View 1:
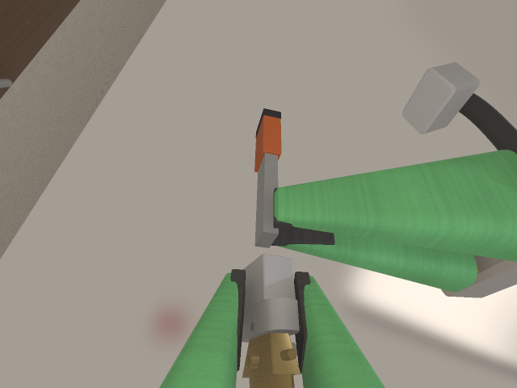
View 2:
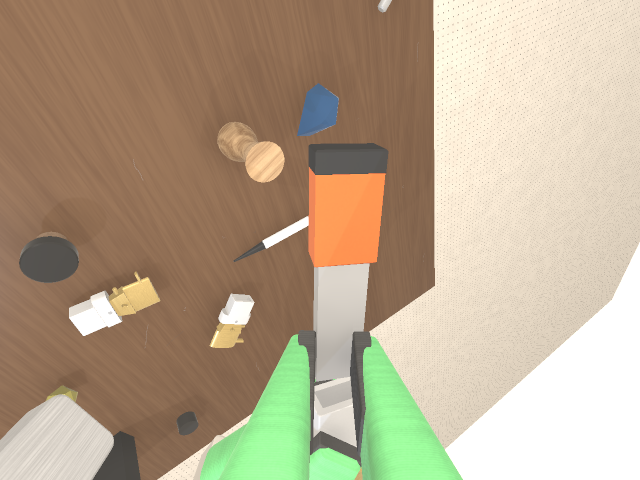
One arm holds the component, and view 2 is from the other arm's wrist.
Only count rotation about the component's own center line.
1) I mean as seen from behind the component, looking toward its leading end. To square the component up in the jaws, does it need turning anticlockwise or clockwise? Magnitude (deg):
25 deg anticlockwise

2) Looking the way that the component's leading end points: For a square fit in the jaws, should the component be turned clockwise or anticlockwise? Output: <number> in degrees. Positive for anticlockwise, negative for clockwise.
25

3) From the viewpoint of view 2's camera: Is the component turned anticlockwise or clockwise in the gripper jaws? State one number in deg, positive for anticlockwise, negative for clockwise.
25

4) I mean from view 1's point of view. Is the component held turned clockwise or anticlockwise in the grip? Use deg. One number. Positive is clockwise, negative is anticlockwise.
25
